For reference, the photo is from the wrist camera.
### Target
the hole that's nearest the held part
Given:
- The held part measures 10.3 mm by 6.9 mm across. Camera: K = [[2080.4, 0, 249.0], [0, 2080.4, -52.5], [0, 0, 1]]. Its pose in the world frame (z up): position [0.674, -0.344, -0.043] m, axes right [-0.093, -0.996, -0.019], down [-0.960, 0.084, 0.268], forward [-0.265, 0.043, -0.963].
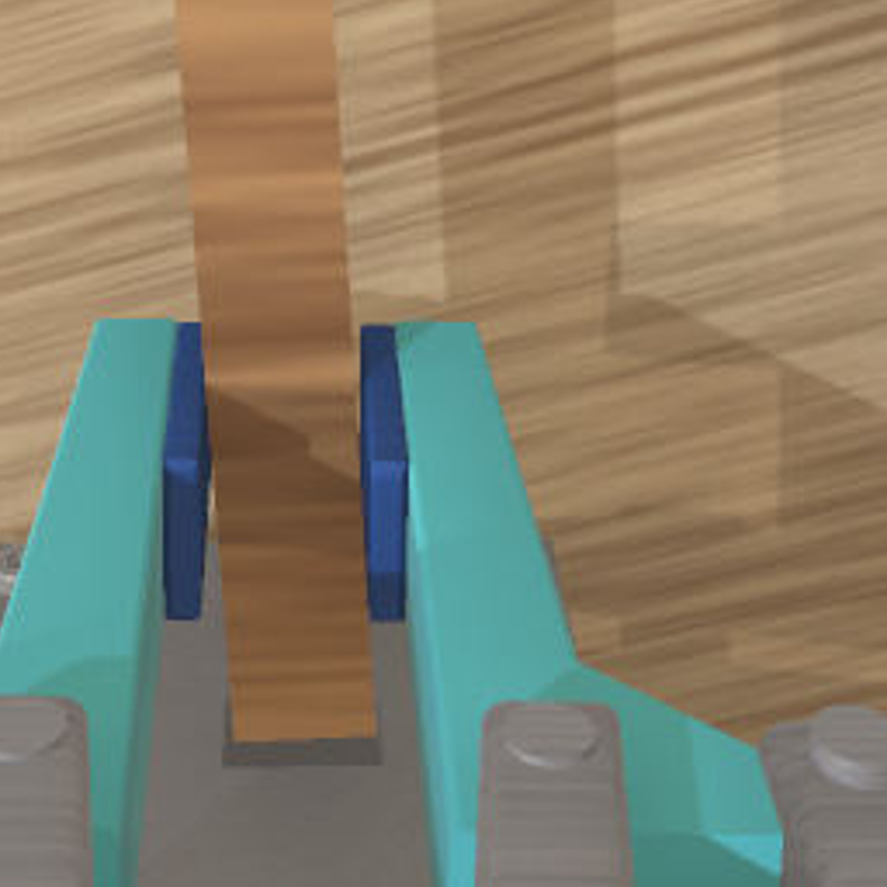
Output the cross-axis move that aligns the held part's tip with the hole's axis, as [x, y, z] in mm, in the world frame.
[0.0, 0.2, -0.7]
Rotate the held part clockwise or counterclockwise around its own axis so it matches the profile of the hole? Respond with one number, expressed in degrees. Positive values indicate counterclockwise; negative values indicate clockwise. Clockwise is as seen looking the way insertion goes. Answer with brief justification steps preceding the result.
Across its tip, its midline runs from (235, 712) to (374, 706)
Matched to the hole, that would run from (235, 712) to (374, 706)
So it's rolled about 0°
Final answer: 0
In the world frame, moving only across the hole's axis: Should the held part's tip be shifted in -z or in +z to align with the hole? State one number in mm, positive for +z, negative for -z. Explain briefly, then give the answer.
Move right ≈ -0.2 mm, along [-0.07, -1.00, 0.00]
Move away from the camera ≈ 0.7 mm, along [0.00, 0.00, -1.00]
z: -0.2 × 0.0 + 0.7 × -1.0 = -0.7 mm
Final answer: -0.7
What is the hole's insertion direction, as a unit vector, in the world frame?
[-1.00, 0.07, 0.00]
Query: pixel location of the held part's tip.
(304, 709)
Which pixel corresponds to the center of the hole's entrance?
(302, 729)
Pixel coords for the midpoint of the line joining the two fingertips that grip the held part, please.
(285, 392)
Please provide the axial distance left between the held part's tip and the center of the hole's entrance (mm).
2.3 mm
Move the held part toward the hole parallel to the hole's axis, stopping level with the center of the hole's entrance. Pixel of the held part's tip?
(305, 735)
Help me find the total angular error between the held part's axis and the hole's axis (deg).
3°
